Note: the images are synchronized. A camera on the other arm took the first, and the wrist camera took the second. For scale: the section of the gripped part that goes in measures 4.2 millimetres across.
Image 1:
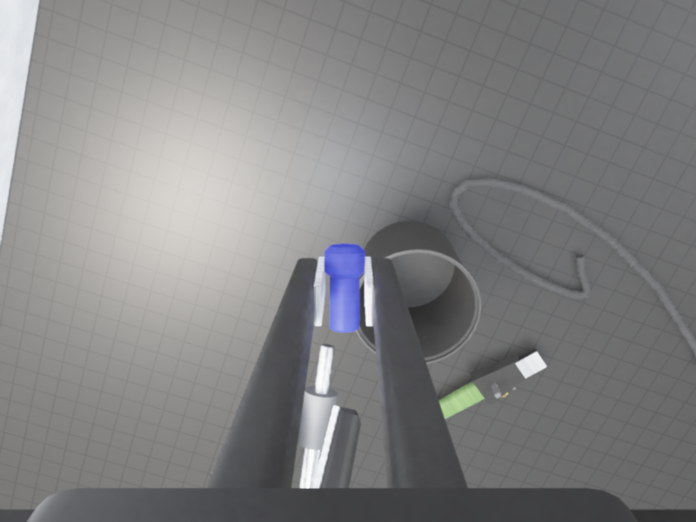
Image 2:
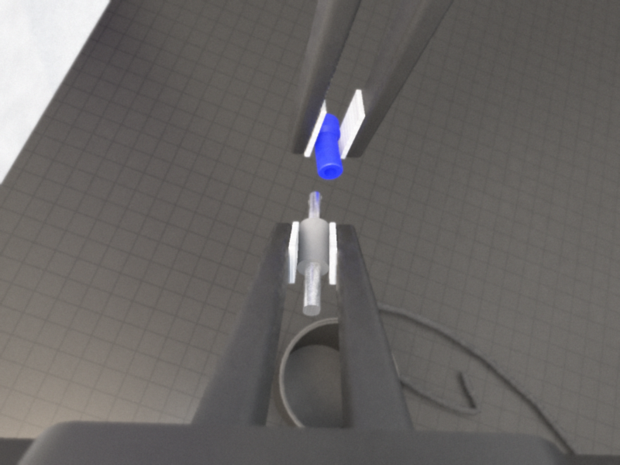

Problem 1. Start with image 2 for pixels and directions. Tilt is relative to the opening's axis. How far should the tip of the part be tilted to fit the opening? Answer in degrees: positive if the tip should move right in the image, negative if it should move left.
-7°

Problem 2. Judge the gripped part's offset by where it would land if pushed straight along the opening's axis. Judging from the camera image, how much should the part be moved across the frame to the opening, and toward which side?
6.3 mm toward the right

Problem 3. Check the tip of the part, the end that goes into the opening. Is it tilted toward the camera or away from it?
Away from it

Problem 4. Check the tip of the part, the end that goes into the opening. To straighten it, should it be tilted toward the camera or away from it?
Toward the camera

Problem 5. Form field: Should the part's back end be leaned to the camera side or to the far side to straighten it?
The back end should be leaned 5° to the far side.

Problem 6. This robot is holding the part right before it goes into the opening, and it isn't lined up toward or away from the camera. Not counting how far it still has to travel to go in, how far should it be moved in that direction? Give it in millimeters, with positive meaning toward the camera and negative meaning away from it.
+3.0 mm
